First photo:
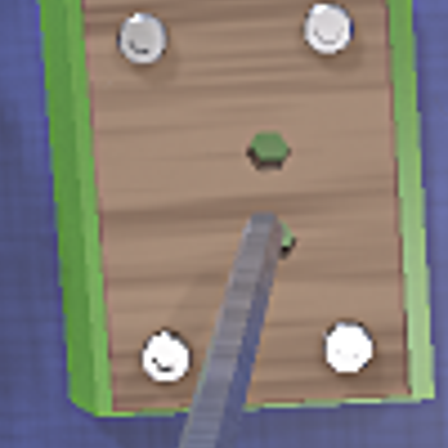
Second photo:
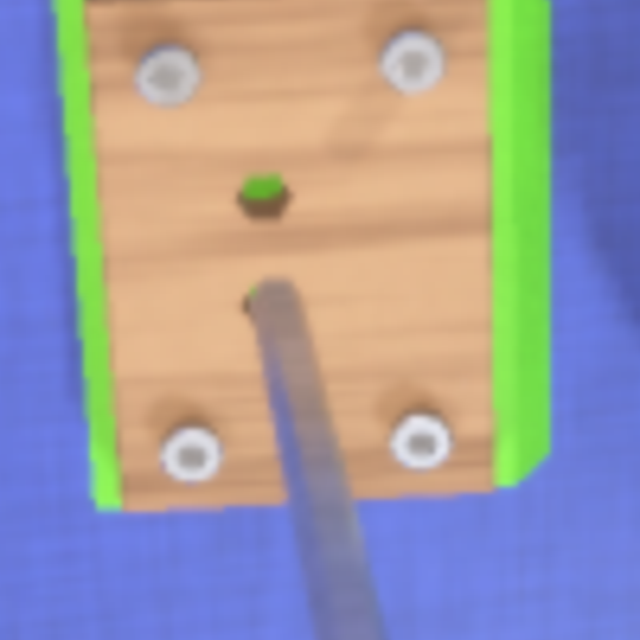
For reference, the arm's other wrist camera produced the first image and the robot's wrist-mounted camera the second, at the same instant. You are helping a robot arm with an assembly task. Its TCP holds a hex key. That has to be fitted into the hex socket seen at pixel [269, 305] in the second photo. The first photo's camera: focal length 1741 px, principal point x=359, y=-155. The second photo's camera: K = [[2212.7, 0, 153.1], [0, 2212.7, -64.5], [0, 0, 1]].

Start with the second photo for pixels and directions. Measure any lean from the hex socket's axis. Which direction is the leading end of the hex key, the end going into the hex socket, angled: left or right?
left
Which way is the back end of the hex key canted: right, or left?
It's canted right.
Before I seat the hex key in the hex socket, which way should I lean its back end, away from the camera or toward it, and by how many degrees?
Away from the camera, by 3 degrees.
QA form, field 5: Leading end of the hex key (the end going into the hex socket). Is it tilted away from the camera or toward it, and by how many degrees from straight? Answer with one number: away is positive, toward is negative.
3°
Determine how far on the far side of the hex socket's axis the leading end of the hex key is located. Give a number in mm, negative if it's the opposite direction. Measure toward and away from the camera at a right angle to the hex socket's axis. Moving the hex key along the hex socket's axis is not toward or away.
-5
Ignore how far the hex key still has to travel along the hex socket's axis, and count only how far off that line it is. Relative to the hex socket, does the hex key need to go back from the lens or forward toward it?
Back from the lens, 5 mm.
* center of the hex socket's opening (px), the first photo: x=268, y=152
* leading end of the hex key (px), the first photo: x=264, y=228
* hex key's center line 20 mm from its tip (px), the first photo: x=238, y=326
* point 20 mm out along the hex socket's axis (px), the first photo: x=253, y=221
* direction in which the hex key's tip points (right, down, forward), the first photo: [0.04, -0.15, 0.99]
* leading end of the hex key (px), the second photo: x=275, y=298
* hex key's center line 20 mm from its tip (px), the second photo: x=308, y=445
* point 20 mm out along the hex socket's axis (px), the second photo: x=287, y=458
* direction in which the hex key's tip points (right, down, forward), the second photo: [-0.04, -0.27, 0.96]
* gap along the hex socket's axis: 8 mm
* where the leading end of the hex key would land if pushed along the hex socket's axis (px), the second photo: x=269, y=246
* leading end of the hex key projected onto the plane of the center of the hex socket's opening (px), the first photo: x=269, y=201
